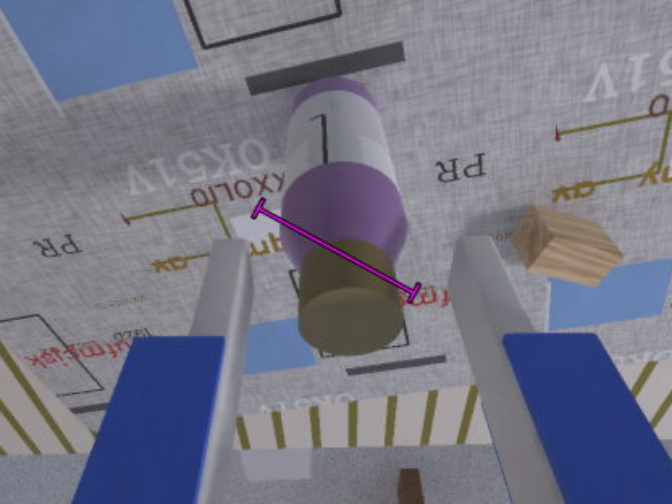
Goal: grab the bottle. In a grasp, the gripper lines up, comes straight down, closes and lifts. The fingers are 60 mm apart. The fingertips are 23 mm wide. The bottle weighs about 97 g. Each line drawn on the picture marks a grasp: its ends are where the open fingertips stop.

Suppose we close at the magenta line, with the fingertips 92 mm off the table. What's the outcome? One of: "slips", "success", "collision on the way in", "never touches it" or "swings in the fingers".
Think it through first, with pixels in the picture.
Open fingertips: (258, 208) and (414, 293)
Way in: clear.
The fingers overlap it by 24 mm from their tips.
Width at the pads: 30 mm
Once gripped, the pads press on it about 25° from head-on.
Weight: about 97 g
Center of mass: (339, 181), 1 mm horizontally from the middle of where it's gripped
The pads can hold that.
Answer: success
